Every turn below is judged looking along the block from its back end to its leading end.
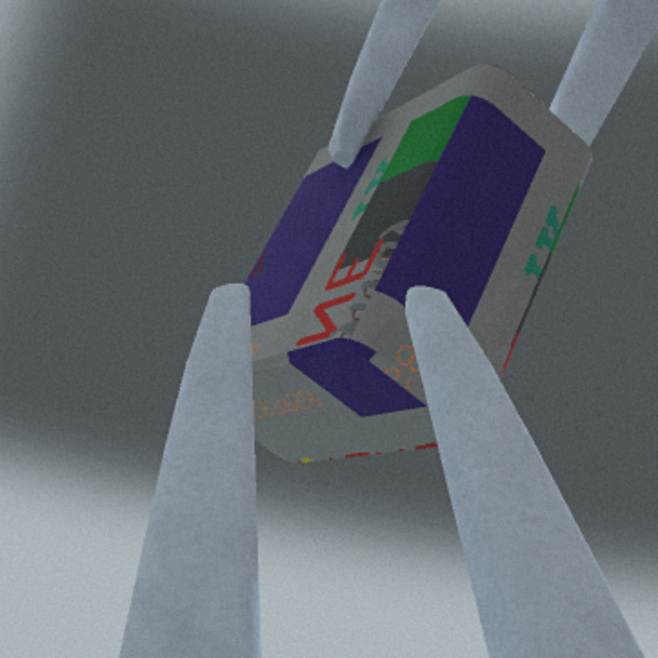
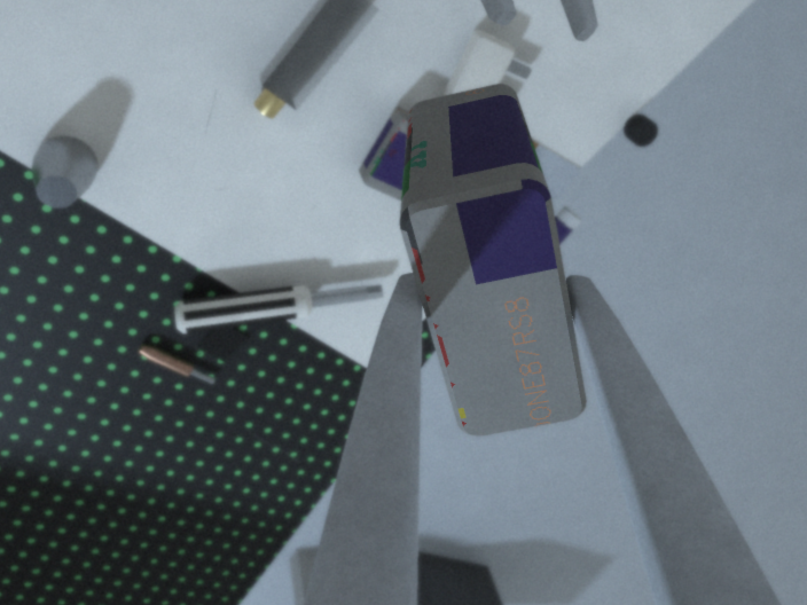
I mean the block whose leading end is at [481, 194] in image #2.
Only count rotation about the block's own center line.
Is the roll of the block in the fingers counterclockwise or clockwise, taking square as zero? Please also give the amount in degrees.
Counterclockwise, 14 degrees
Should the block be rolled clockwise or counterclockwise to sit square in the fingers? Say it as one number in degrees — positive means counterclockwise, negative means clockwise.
-14
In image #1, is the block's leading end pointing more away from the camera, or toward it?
Toward
